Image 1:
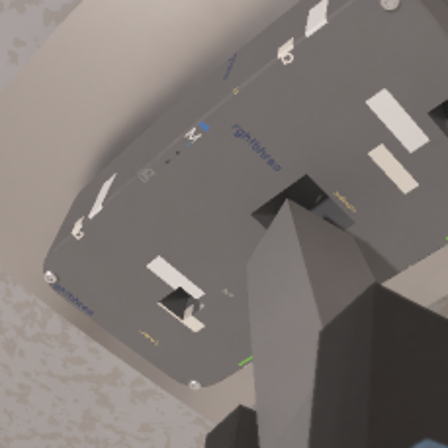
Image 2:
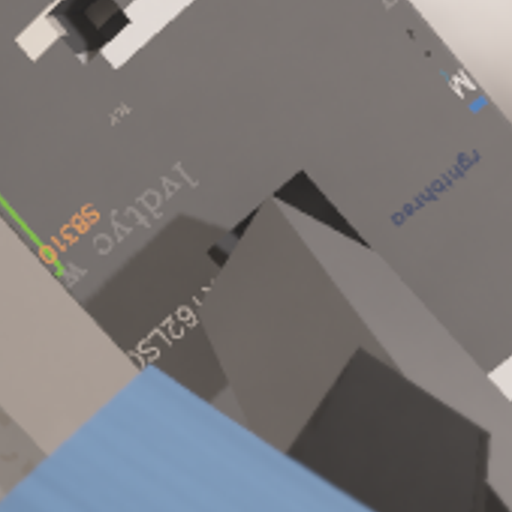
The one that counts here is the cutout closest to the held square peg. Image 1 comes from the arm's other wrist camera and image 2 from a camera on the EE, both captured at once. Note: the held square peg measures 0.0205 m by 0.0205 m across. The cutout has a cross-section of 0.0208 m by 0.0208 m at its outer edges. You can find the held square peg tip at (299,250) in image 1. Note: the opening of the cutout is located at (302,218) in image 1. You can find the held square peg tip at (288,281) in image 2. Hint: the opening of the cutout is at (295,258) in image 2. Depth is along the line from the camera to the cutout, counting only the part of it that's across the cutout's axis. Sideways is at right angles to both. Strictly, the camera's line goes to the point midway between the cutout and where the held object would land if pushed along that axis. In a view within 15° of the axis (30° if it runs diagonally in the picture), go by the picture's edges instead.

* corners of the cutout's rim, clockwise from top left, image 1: (250,214), (306,173), (355,222), (300,259)
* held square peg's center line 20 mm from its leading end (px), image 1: (307,277)
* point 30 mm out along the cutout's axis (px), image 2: (278,313)
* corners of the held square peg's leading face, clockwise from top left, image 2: (268,193), (378,253), (307,362), (196,310)
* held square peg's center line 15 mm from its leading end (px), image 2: (317,324)
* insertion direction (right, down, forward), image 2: [-0.13, -0.24, 0.96]
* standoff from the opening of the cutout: 13.8 mm
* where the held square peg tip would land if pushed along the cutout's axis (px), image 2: (295,258)
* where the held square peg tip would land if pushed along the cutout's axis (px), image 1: (302,218)
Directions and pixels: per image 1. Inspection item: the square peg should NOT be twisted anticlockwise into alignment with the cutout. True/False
True
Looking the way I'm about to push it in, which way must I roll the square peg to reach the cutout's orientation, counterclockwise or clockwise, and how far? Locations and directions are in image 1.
Clockwise, 16°.
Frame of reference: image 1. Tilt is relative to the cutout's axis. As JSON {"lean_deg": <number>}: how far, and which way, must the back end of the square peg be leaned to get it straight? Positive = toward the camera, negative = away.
{"lean_deg": -21}
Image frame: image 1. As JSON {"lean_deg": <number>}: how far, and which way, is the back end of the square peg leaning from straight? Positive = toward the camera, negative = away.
{"lean_deg": 21}
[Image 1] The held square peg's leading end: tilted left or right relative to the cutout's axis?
left
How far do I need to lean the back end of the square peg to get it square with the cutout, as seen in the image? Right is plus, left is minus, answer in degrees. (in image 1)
-7°
